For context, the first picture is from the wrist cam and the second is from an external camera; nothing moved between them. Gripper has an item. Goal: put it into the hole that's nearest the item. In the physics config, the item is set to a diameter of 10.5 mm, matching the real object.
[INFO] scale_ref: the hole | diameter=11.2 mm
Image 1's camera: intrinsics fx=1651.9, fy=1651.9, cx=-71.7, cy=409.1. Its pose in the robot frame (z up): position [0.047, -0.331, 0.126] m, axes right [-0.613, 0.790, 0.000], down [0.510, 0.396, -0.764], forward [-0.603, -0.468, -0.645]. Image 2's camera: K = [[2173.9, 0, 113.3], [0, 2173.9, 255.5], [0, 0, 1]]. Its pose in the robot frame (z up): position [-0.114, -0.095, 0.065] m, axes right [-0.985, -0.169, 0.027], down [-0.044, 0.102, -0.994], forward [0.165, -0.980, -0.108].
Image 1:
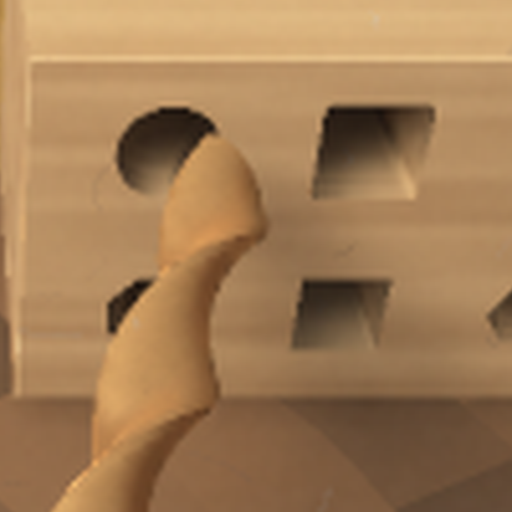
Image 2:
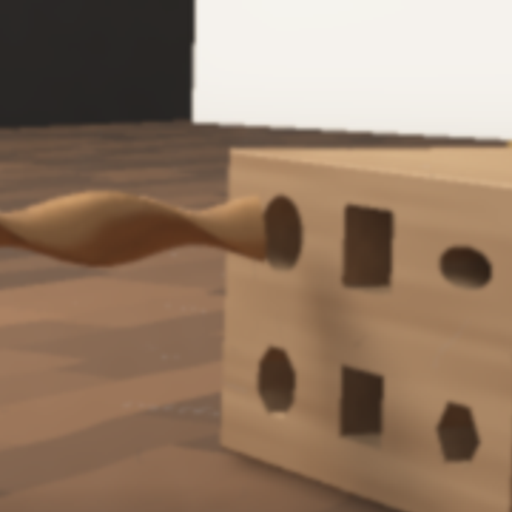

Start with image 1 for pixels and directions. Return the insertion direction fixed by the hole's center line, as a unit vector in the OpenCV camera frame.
[0.00, -0.65, 0.76]

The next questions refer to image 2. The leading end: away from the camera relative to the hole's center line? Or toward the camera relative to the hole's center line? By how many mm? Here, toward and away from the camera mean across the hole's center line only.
Toward, 5.5 mm

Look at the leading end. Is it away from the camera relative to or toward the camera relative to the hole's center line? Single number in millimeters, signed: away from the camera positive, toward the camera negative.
-5.5

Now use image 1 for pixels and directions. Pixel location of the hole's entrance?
(169, 153)

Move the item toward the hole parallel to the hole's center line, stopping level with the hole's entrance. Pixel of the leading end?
(221, 141)

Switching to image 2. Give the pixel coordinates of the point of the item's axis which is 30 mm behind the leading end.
(45, 230)

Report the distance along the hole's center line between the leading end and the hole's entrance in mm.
6.9 mm

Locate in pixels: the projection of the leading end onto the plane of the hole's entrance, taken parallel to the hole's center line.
(302, 227)

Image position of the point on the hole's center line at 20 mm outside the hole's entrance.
(158, 237)

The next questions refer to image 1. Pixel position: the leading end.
(230, 177)

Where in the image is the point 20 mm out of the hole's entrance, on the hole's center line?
(192, 263)

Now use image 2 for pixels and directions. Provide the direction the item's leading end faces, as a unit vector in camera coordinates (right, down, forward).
[0.99, -0.01, 0.17]

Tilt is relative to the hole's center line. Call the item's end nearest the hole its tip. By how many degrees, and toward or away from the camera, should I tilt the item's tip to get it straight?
18 degrees, away from the camera.

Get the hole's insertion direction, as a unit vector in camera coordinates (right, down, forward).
[0.88, -0.03, 0.47]

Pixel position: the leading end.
(260, 228)

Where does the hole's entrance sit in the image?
(281, 234)

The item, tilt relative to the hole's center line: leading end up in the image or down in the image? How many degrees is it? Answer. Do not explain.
Down, 1°
